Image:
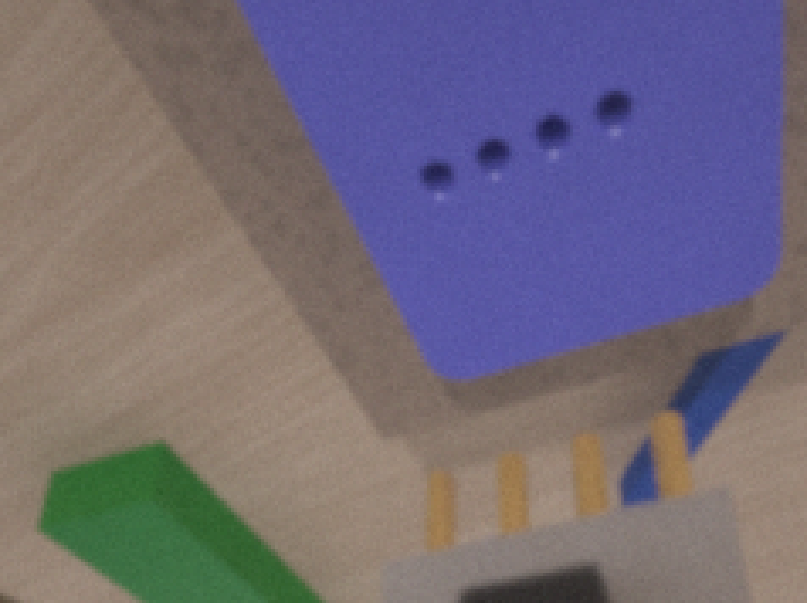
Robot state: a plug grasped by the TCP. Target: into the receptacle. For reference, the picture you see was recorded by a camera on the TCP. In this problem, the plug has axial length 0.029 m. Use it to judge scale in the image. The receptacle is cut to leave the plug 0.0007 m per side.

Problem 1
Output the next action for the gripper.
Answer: It's lined up and straight, so slide it straight in.

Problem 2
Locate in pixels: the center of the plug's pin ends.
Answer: (548, 453)

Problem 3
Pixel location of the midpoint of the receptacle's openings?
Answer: (522, 147)

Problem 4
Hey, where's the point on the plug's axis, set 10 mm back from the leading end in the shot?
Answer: (554, 532)

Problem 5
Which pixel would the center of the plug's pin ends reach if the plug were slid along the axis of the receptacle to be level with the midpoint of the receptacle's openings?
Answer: (525, 146)

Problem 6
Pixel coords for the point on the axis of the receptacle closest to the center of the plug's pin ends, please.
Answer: (544, 453)
